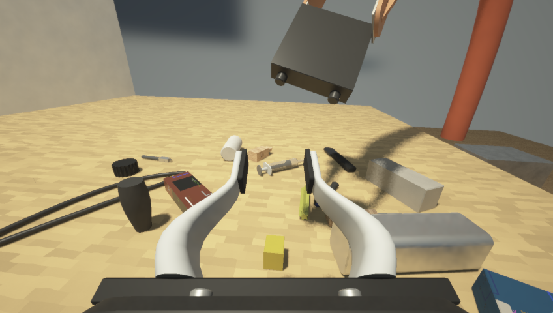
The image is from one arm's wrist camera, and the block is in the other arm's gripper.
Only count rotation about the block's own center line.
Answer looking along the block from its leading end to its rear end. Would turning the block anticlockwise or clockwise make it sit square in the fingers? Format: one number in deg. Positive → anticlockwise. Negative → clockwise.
25
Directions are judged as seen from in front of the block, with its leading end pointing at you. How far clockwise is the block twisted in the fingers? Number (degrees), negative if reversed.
25
